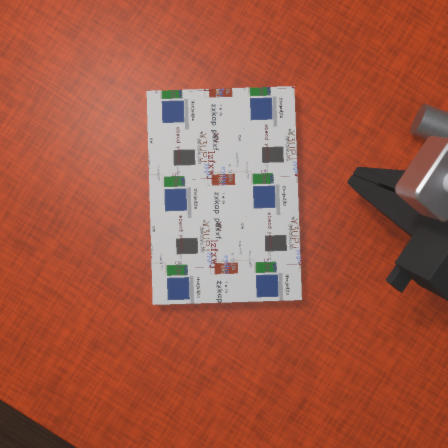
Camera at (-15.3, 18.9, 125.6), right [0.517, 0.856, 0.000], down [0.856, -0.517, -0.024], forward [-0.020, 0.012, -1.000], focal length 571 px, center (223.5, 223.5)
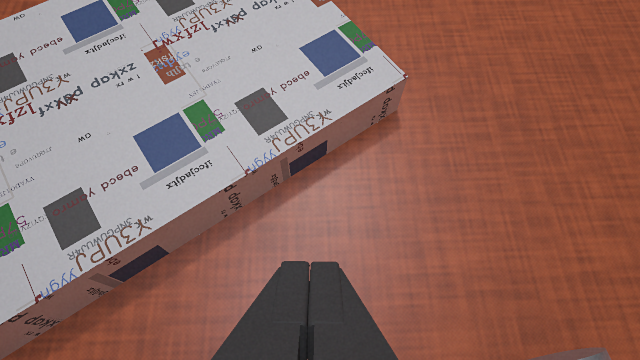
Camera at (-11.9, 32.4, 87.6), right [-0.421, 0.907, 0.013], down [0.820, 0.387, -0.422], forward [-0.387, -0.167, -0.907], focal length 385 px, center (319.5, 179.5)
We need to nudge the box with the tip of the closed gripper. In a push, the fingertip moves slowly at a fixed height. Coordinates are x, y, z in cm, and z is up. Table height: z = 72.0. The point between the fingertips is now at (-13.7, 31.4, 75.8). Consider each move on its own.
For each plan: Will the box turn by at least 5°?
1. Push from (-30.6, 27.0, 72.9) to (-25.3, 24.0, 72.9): No
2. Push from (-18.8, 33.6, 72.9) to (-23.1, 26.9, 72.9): Yes
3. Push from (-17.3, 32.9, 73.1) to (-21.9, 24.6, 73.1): Yes
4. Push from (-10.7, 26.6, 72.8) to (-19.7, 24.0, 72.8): Yes
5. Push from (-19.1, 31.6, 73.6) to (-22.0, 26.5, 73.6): Yes
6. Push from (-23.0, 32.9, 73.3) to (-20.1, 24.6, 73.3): Yes
